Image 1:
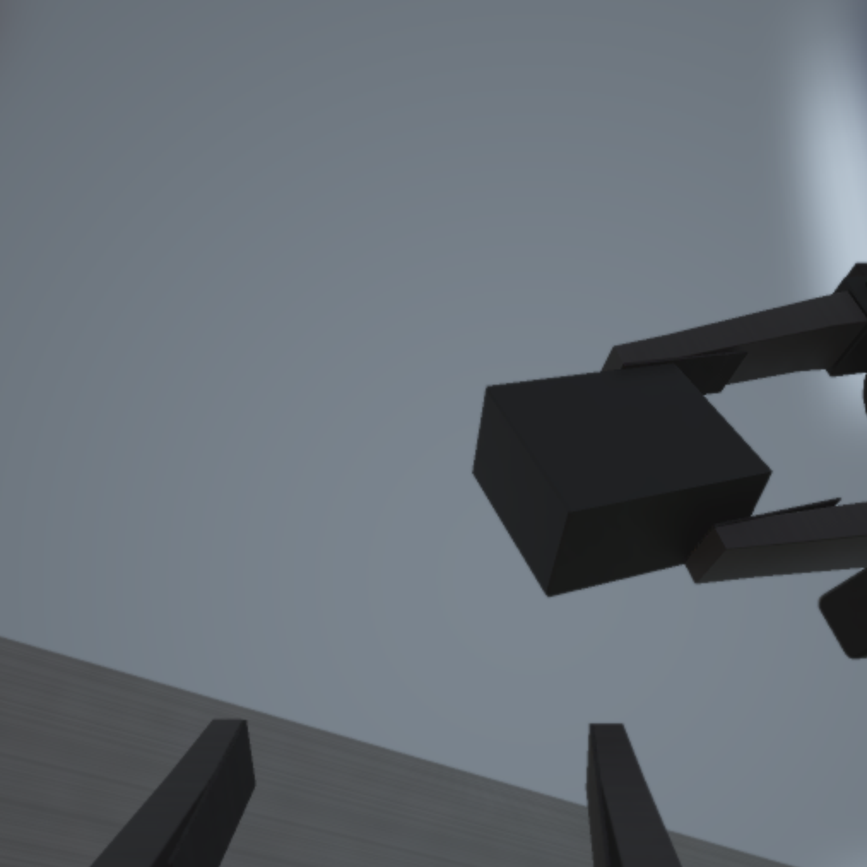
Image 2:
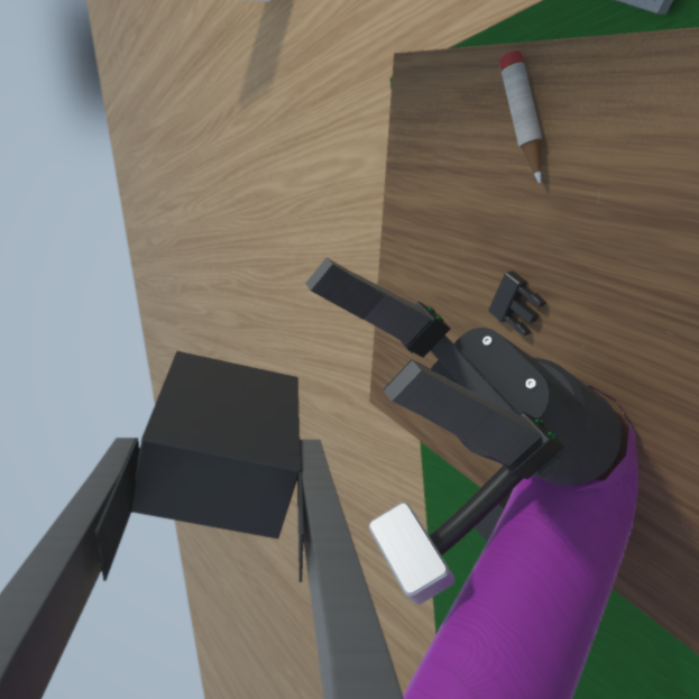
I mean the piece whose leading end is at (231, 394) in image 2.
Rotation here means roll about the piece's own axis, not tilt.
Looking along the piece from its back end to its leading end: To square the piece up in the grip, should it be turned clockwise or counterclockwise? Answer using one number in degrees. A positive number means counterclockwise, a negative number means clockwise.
13
